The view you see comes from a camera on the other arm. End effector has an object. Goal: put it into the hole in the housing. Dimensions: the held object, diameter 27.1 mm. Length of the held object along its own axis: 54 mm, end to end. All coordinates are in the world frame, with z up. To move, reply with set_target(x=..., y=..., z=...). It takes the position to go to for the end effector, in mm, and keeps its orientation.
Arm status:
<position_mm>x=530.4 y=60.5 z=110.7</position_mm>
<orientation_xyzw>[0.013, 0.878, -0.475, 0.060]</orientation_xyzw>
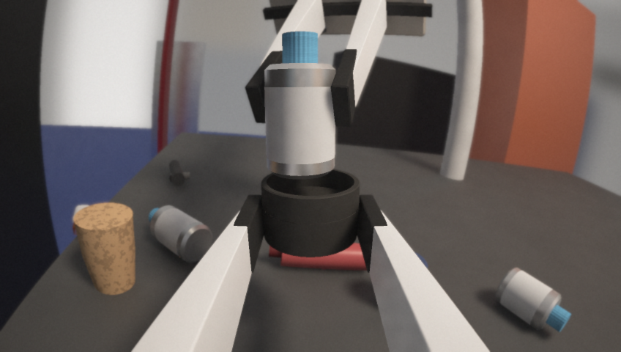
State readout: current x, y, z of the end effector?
x=530.4 y=60.5 z=110.7
